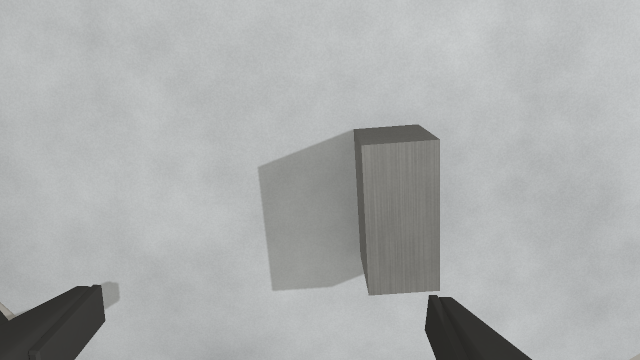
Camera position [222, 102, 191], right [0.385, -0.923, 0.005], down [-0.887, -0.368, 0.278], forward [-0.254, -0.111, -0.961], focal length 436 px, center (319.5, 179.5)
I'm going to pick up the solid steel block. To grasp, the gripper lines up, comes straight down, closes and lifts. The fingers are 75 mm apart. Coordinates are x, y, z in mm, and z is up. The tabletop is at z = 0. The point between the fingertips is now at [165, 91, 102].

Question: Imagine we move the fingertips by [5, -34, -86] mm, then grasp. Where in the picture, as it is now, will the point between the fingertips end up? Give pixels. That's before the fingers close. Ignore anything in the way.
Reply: [366, 212]

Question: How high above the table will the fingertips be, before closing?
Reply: 16 mm

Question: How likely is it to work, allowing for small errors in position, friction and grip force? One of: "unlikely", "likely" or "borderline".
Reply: likely
